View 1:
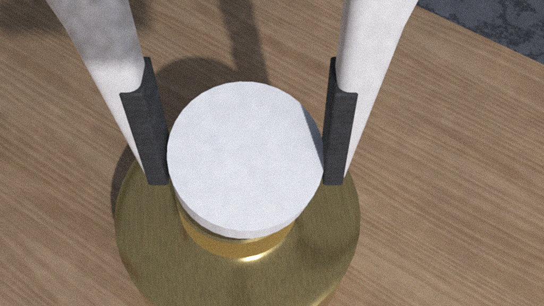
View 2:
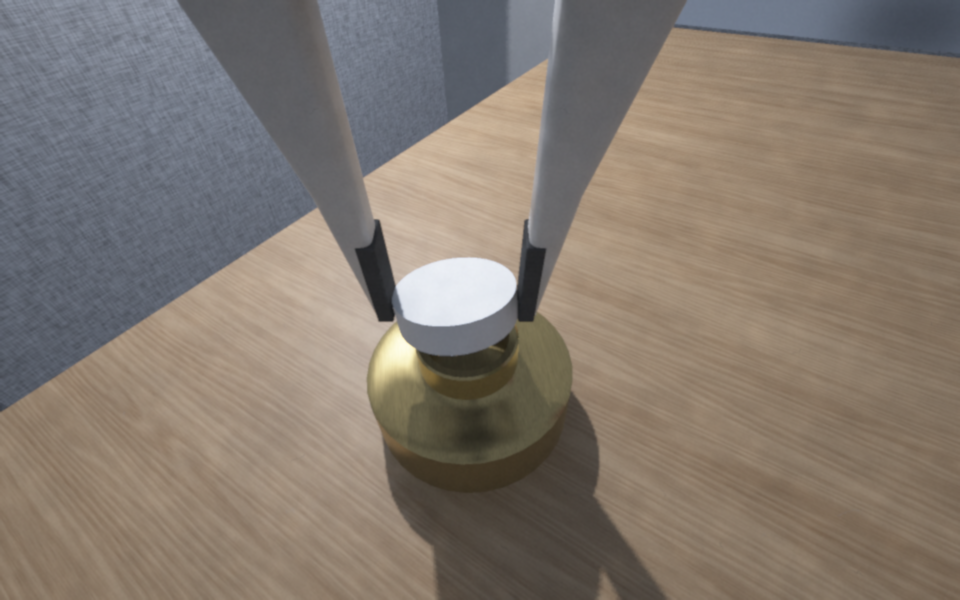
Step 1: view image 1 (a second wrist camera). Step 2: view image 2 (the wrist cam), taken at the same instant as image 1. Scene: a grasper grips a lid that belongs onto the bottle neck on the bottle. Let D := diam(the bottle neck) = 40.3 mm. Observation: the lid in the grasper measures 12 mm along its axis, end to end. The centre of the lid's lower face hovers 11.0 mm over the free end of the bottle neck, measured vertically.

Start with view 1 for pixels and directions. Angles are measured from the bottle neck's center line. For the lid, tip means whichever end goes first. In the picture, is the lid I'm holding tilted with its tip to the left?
Yes

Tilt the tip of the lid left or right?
Right

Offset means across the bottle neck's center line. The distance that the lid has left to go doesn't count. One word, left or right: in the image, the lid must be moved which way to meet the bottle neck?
left

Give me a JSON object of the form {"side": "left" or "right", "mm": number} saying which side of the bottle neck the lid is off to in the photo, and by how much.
{"side": "right", "mm": 2.2}

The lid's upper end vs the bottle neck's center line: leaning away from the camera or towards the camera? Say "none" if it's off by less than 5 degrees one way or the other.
Towards
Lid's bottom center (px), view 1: x=244, y=166
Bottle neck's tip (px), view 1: x=237, y=182
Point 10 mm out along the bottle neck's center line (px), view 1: x=237, y=167
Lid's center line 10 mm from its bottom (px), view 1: x=246, y=155
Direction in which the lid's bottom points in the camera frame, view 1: [-0.10, 0.32, 0.94]
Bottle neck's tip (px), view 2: x=466, y=335
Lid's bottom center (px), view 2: x=458, y=316
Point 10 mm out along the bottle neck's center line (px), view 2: x=464, y=318
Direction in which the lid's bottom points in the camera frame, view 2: [0.10, 0.83, 0.55]
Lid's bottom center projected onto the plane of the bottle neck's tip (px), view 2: x=460, y=335
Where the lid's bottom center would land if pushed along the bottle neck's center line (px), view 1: x=244, y=182
